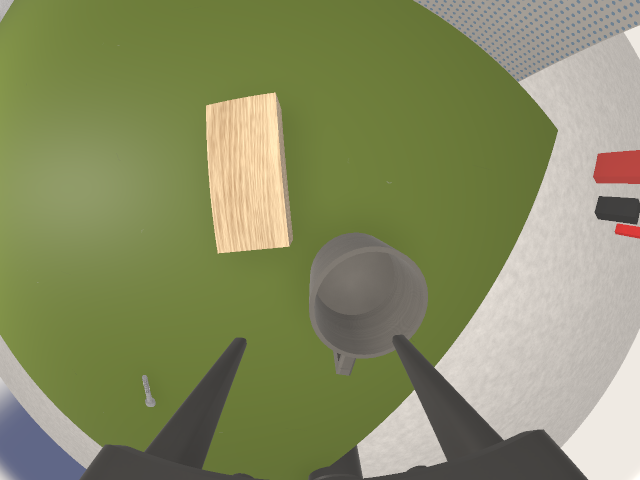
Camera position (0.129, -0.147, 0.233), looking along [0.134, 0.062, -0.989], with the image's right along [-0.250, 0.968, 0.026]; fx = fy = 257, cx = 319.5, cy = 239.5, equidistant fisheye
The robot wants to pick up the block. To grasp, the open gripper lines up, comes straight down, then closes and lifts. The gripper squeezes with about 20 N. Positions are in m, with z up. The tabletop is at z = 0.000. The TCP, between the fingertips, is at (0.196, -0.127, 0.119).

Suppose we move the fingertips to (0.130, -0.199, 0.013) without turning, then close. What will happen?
It's held firmly, and lifts cleanly.

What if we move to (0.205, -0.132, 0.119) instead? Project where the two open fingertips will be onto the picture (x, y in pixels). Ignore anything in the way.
(235, 352) and (377, 351)

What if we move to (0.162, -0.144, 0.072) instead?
(248, 253) and (364, 252)

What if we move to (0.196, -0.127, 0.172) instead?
(215, 412) and (429, 407)

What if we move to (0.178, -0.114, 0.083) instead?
(285, 294) and (404, 291)
